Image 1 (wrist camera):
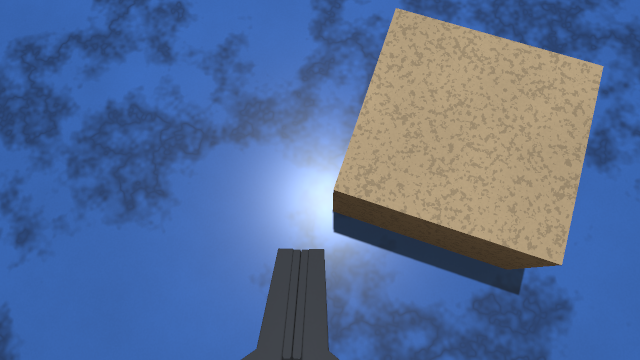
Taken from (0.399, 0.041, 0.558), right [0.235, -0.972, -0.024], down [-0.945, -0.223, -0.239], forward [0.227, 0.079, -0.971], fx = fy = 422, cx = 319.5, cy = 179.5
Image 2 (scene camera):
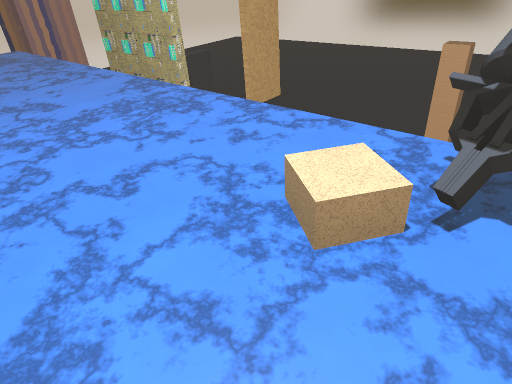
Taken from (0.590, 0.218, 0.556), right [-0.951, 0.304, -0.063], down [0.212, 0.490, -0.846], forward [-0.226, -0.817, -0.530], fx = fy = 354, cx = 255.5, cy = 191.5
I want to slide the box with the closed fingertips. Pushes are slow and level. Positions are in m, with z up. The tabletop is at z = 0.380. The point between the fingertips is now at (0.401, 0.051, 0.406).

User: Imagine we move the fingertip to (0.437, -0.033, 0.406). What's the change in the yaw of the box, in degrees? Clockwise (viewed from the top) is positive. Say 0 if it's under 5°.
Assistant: -23

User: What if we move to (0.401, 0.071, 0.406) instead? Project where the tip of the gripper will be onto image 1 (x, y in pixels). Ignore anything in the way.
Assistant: (247, 259)

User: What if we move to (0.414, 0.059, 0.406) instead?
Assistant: (289, 231)
